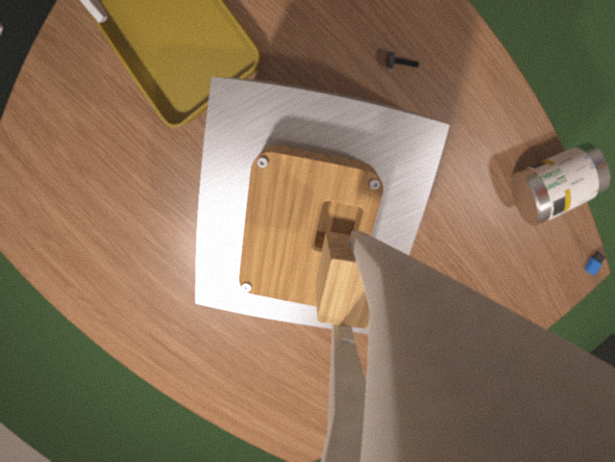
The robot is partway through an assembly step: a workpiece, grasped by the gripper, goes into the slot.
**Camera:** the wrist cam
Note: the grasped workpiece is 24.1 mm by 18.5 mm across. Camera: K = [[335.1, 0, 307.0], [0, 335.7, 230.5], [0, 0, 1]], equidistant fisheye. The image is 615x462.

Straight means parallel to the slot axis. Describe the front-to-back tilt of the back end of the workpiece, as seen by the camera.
Leaning toward the camera

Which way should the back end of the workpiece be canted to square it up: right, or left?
It should be canted left.

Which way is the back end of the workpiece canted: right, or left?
It's canted right.

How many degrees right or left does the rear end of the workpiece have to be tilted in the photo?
3.5° left.
